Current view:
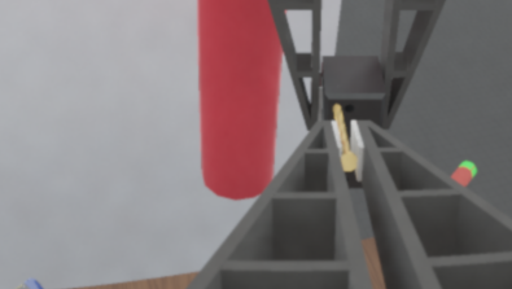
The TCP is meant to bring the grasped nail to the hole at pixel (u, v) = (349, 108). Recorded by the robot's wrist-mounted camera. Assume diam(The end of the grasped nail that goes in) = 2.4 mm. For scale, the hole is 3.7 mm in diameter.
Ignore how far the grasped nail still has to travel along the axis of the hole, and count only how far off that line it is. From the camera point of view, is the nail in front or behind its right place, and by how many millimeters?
In front, 7.9 mm
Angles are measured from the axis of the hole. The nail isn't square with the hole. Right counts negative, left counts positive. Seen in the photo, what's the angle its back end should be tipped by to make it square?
2.5°
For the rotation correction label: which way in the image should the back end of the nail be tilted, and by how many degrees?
Left, 2.5°
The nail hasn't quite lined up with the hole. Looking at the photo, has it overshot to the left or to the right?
It has overshot to the left.
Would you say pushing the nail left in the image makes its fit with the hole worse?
Yes
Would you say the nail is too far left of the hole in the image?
Yes
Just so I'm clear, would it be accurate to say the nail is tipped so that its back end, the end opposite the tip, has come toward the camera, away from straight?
Yes
